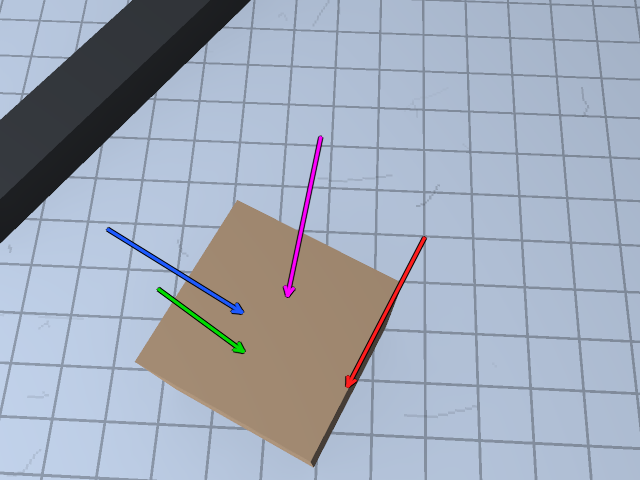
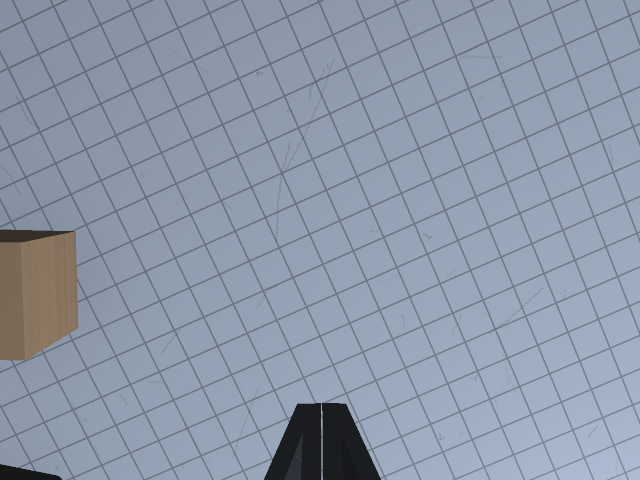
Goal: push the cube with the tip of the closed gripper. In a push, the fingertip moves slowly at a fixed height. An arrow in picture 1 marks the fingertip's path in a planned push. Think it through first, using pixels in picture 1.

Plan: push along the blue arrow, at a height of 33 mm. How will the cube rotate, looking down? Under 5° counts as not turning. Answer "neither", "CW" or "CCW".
Center of mass: (277, 341)
Path: (108, 229) to (241, 312)
The line of the push goes through the center of mass.
That leaves almost no lever to turn it.
Answer: neither
